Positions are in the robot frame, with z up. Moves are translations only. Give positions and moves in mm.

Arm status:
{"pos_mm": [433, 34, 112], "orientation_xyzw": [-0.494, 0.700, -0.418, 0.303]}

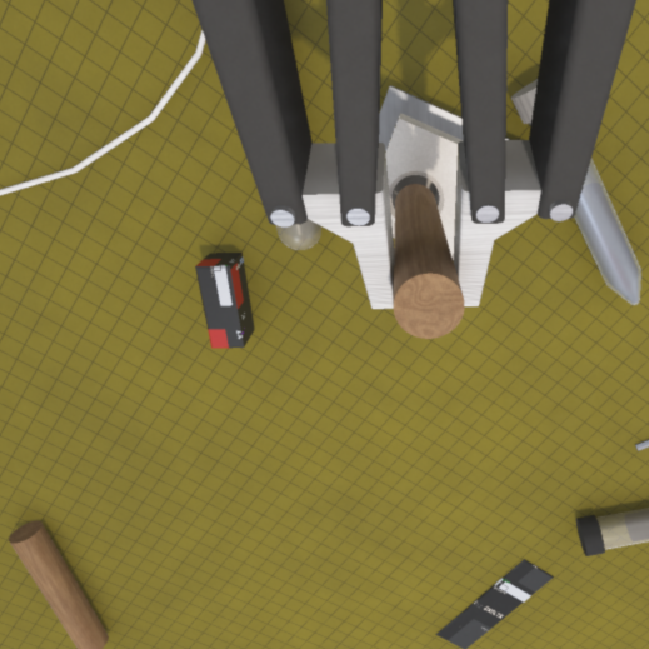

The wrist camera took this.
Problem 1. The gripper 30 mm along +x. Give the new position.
[463, 34, 112]
